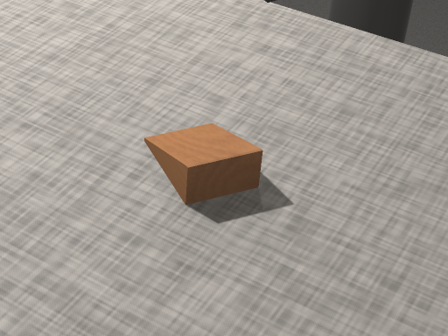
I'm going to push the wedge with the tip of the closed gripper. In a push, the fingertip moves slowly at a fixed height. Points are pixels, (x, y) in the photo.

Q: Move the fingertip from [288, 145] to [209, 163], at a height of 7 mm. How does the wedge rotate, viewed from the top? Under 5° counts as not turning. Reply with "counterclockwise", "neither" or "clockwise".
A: neither
